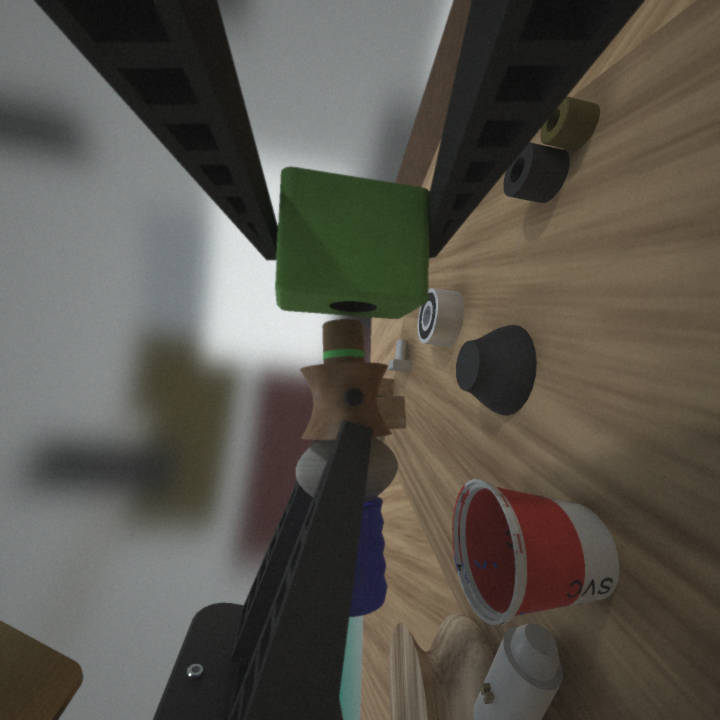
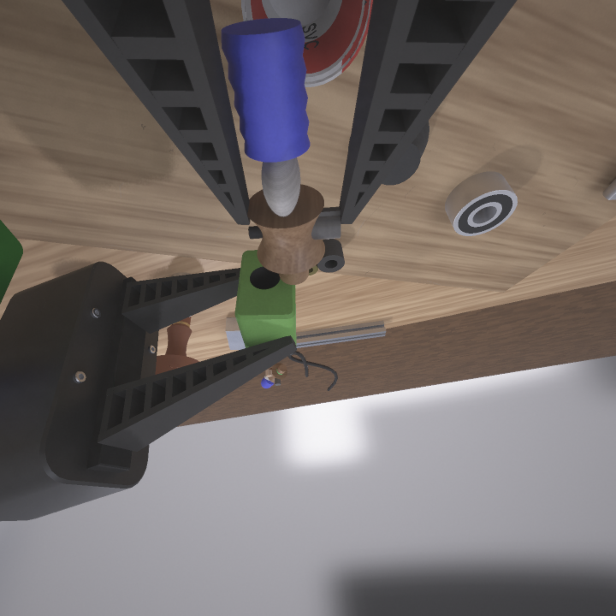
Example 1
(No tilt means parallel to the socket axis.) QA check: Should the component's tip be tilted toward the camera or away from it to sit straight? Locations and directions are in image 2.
The tip should be tilted 4° away from the camera.
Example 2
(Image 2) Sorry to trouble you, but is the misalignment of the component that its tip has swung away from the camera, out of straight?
No
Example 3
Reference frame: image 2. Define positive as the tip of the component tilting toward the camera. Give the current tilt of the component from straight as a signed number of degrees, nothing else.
4
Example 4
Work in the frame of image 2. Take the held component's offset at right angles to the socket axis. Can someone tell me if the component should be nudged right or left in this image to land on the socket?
It should be nudged left.
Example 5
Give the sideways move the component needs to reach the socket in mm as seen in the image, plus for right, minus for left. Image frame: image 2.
-12 mm
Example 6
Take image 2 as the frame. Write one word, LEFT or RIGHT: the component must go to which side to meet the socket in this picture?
LEFT
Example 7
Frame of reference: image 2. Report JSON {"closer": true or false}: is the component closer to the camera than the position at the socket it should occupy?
{"closer": true}
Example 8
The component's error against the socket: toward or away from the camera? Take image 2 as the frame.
Toward
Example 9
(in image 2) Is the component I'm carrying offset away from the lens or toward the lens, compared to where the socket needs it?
It's offset toward the lens.
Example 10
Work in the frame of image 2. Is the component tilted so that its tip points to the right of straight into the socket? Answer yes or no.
yes
